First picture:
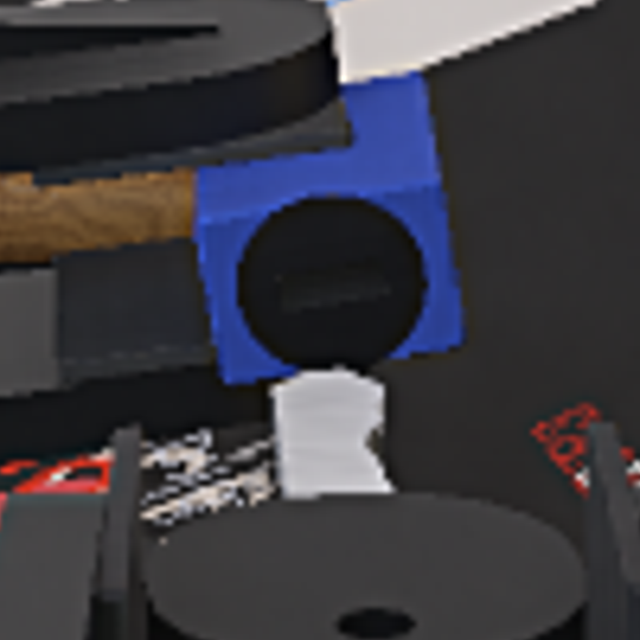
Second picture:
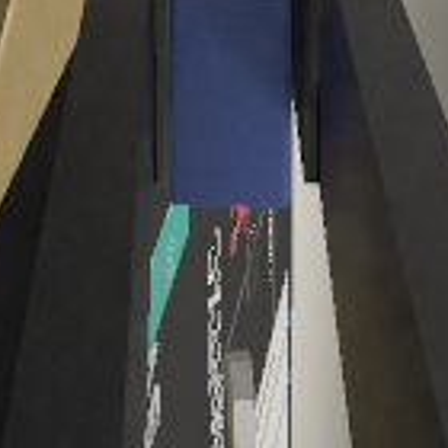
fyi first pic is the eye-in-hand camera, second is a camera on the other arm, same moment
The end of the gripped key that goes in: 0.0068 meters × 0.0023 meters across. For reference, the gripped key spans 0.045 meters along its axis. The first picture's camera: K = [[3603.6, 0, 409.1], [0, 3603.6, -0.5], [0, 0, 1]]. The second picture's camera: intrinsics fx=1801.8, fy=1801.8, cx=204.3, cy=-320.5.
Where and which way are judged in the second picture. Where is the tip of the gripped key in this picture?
(239, 356)
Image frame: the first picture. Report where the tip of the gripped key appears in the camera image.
(325, 387)
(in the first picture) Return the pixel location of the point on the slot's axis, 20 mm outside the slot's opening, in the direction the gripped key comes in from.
(339, 396)
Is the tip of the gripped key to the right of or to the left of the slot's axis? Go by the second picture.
Right
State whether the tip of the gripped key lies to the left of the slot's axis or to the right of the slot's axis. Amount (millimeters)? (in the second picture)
Right, 1 mm
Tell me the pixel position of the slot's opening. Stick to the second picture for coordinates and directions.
(231, 171)
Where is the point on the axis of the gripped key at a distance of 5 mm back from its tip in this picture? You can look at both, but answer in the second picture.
(240, 397)
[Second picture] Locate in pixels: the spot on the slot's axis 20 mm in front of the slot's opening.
(230, 345)
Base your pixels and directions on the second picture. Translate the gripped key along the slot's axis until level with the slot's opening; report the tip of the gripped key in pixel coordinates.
(240, 174)
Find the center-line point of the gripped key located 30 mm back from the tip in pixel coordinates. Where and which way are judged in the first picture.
(360, 577)
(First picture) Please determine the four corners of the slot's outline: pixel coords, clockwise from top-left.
(275, 275), (380, 257), (387, 294), (282, 311)
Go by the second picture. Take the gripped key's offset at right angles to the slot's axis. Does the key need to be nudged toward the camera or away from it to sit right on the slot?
Away from it
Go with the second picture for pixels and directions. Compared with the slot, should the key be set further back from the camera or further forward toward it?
Further back
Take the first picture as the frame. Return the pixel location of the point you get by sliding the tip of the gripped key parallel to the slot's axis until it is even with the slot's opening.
(318, 272)
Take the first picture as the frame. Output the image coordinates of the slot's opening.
(331, 284)
